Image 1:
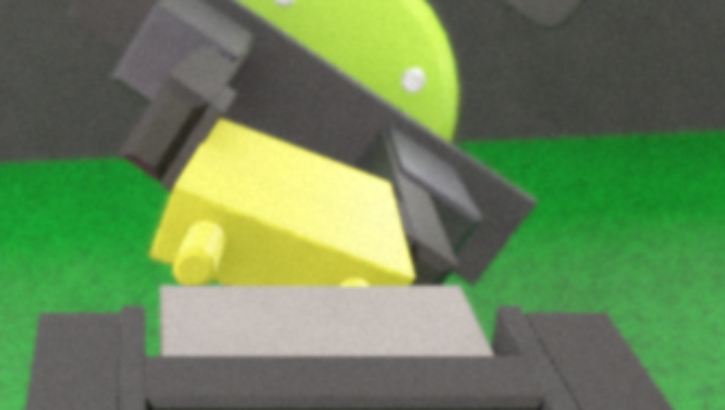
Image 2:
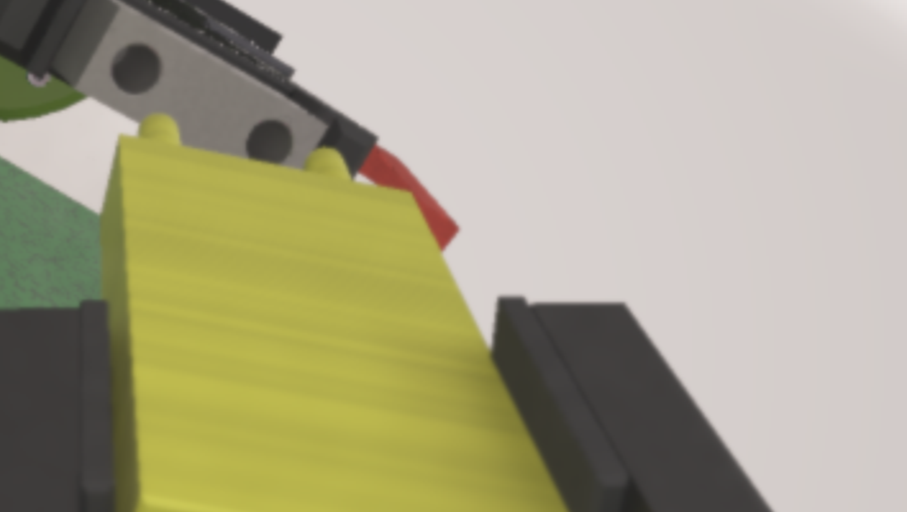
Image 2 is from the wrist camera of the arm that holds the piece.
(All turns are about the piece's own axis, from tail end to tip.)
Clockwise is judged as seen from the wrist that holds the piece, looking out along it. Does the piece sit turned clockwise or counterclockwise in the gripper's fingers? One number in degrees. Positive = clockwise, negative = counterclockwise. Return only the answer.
13
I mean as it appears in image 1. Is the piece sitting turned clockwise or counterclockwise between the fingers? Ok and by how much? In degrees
13 deg counterclockwise
